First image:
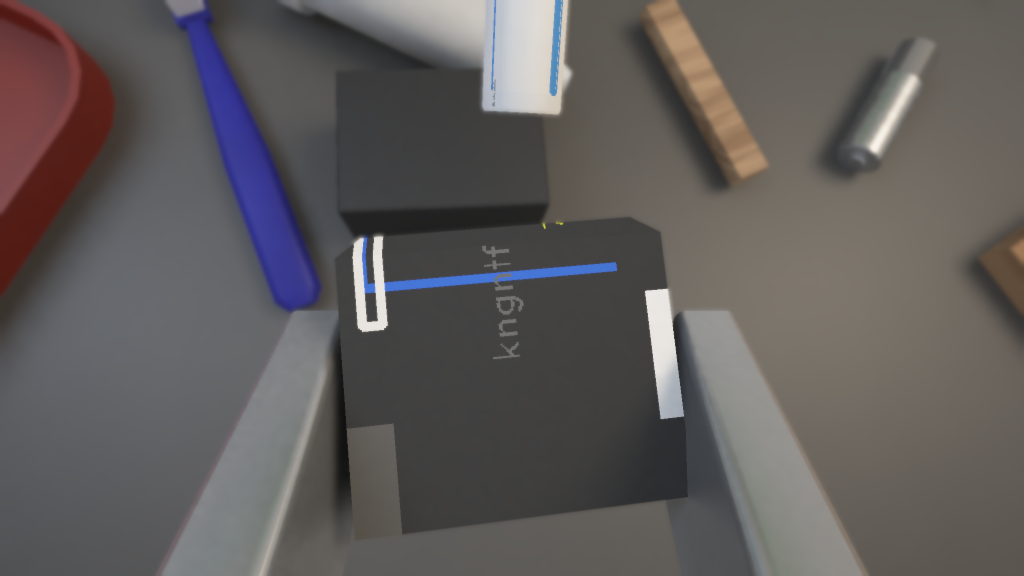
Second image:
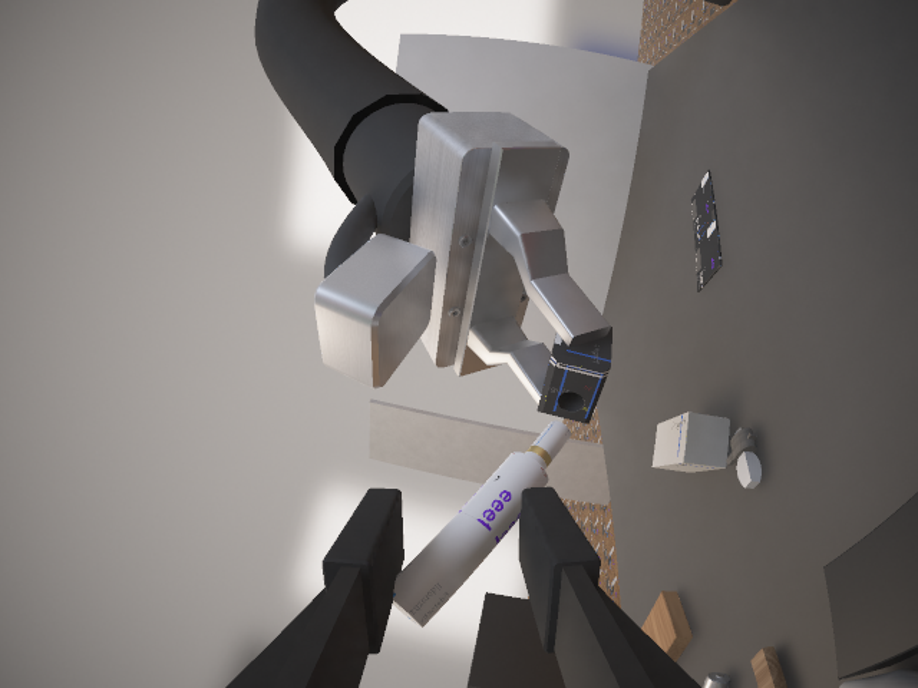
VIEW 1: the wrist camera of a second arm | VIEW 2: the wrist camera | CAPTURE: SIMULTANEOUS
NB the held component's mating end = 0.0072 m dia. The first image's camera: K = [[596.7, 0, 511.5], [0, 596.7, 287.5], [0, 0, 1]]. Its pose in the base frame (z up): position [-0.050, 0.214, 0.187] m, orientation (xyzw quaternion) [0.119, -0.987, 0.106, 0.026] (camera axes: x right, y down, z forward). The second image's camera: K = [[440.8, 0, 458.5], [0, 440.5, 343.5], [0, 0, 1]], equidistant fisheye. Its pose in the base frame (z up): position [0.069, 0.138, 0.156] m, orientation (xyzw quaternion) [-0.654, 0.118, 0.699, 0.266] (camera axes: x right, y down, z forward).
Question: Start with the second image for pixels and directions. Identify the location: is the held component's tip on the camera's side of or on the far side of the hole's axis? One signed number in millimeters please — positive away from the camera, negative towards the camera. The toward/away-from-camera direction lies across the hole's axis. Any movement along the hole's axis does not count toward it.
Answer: 0.3

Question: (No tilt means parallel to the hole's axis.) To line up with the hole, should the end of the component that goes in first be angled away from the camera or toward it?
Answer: away

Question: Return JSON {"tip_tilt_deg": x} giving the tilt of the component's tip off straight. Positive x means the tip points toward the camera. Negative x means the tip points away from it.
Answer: {"tip_tilt_deg": 4}

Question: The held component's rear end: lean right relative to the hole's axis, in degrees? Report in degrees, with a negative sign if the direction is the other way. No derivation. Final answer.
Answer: -23
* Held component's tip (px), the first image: (521, 112)
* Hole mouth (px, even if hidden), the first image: (526, 241)
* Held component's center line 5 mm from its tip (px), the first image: (524, 54)
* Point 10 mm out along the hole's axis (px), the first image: (515, 137)
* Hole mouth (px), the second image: (571, 402)
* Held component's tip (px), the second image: (560, 429)
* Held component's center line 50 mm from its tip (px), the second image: (446, 563)
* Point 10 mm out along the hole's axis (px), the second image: (566, 425)
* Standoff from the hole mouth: 11.7 mm
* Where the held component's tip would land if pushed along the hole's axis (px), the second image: (565, 402)
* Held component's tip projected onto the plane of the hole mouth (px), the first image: (534, 237)

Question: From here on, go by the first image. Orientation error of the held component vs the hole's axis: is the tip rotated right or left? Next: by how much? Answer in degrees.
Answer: Left, 9°

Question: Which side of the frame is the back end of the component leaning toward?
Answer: Right
